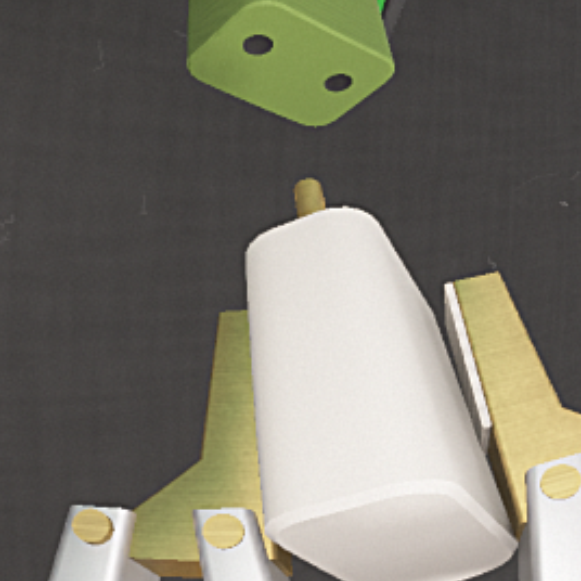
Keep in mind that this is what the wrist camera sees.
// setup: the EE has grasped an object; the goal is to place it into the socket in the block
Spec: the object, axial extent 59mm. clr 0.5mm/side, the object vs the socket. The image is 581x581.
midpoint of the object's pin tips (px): [331, 225]
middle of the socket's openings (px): [299, 65]
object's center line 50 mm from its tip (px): [390, 486]
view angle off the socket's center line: 50 degrees
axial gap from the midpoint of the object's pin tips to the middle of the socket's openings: 27.8 mm
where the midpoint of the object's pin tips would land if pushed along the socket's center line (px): [311, 97]
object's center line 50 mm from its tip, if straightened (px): [383, 519]

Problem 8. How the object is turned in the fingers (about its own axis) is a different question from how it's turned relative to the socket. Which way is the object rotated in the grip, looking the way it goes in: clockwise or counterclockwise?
counterclockwise

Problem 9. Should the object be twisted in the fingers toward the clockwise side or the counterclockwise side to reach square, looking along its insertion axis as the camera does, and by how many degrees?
the clockwise side, 16 degrees

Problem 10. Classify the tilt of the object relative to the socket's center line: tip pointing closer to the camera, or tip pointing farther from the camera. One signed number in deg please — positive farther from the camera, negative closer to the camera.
21

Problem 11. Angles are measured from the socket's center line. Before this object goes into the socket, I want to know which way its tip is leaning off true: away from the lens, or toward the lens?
Away from the lens

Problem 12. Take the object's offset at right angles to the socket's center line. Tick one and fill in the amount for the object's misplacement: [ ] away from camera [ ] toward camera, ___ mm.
Away from camera, 10.3 mm

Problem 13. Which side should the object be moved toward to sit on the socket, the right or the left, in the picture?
left

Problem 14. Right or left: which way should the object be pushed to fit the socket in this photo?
It should be pushed to the left.

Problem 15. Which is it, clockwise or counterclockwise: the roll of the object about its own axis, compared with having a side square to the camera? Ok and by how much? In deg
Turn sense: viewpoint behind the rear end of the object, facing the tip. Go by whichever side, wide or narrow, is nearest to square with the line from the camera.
counterclockwise, 15 degrees

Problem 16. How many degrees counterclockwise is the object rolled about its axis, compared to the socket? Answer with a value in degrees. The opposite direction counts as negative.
-27

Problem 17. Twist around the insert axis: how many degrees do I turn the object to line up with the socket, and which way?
27°, counterclockwise
